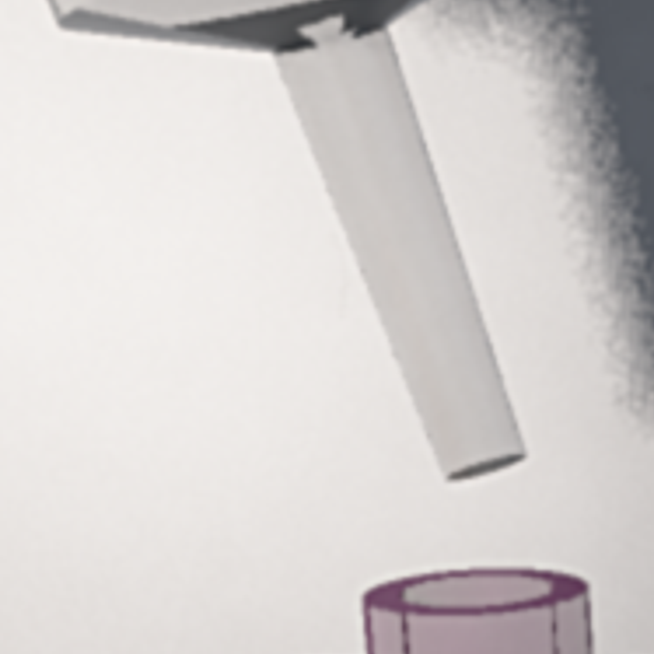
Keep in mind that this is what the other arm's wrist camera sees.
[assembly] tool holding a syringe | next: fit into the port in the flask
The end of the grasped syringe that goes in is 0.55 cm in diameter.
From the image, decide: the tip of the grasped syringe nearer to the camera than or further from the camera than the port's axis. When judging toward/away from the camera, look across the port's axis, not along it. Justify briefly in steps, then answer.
Tip at (486, 467), port at (477, 590)
Gap along the axis ≈ 6.3 mm
Pushed straight in, it lands at (494, 582)
Its miss has a component of 6.8 px further from the camera
Scale that way ≈ 3.94 px/mm
Offset = 6.8 / 3.94 = 1.7 mm
=> Further
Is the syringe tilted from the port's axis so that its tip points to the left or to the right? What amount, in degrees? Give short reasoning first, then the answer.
Tip at (486, 467)
20 mm back along its center line: (344, 79)
If it were straight, that would be at (456, 68)
The difference has a component of 113.4 px to the left
At about 21.54 px/mm, that's 113.4 / 21.54 = 5.3 mm
Its rear end leans asin(5.3 / 20) = 15° that way, so its tip points to the right
=> 15° right
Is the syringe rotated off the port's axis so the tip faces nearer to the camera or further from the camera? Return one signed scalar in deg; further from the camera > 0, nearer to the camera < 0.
1
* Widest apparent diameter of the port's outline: 153 px
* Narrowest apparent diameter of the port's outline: 31 px
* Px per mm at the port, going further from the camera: 4.0
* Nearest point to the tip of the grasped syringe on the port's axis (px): (468, 472)
